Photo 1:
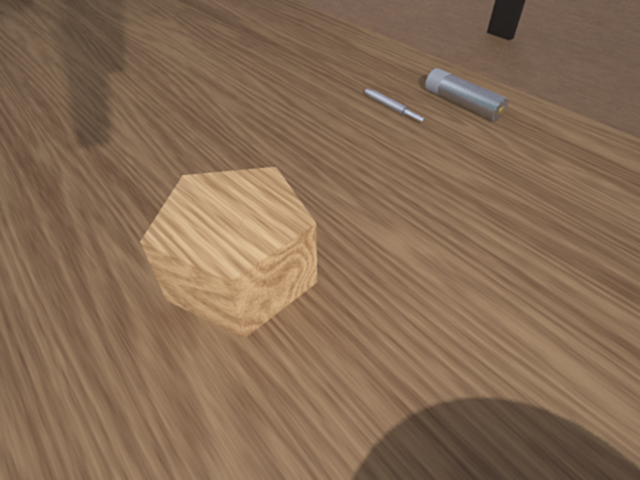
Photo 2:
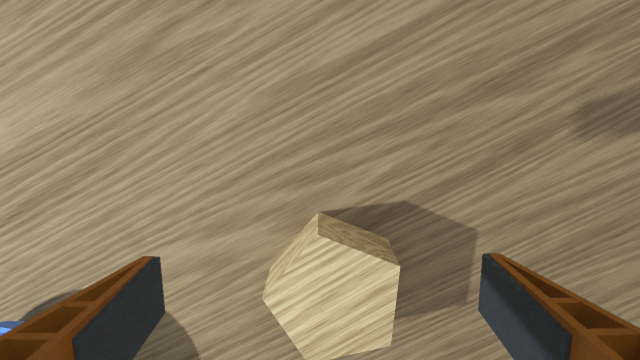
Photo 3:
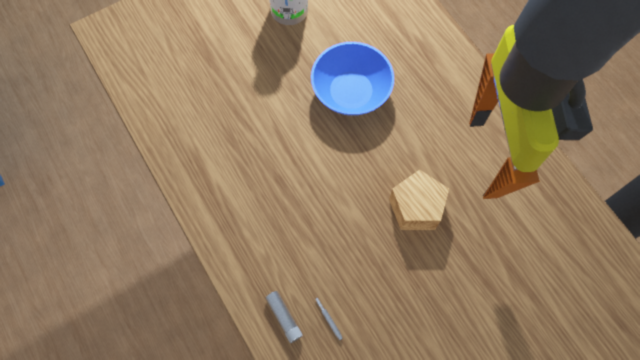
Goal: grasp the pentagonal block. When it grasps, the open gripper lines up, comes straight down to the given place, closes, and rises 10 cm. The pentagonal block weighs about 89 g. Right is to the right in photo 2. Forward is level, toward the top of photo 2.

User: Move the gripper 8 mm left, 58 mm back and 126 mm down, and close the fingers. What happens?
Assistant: A finger hits the pentagonal block on the way in.

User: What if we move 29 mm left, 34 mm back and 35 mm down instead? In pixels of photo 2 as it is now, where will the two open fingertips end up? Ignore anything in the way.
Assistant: (126, 328) and (358, 326)

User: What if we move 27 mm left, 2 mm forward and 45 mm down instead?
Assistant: (135, 224) and (364, 223)
